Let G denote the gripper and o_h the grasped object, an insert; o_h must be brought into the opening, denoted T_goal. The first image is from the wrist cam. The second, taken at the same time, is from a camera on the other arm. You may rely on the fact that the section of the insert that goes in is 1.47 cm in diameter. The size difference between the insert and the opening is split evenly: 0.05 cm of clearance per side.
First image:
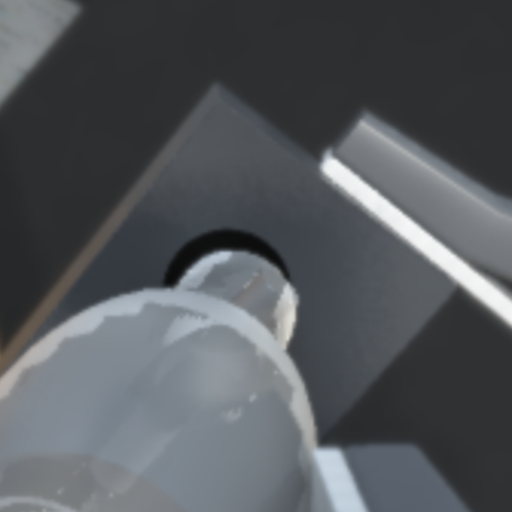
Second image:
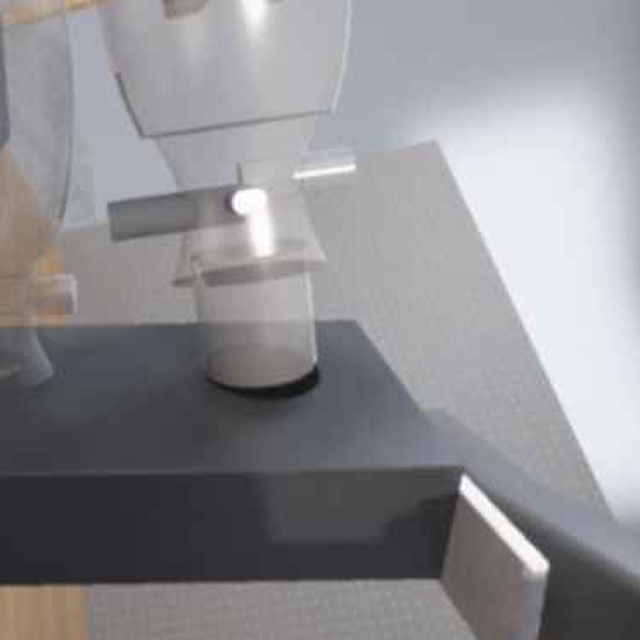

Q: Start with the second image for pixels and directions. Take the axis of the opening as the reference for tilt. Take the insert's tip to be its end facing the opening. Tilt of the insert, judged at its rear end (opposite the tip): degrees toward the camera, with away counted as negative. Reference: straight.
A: -7°
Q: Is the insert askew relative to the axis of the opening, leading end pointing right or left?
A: right
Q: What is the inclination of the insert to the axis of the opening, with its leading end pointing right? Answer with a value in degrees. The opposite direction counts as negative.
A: 9
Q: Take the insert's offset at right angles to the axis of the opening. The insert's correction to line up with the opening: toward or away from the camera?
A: Away
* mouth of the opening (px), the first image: x=226, y=291
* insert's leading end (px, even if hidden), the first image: x=235, y=307
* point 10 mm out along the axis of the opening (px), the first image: x=229, y=316
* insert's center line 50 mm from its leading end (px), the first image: x=137, y=487
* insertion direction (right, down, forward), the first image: [0.07, -0.26, 0.96]
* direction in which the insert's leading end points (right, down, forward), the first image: [0.27, -0.26, 0.93]
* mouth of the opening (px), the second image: x=260, y=369
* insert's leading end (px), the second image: x=259, y=366
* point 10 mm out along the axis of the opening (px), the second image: x=265, y=302
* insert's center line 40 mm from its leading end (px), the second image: x=226, y=52
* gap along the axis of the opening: 0.0016 m
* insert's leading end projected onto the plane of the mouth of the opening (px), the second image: x=258, y=376
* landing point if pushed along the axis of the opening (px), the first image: x=235, y=303
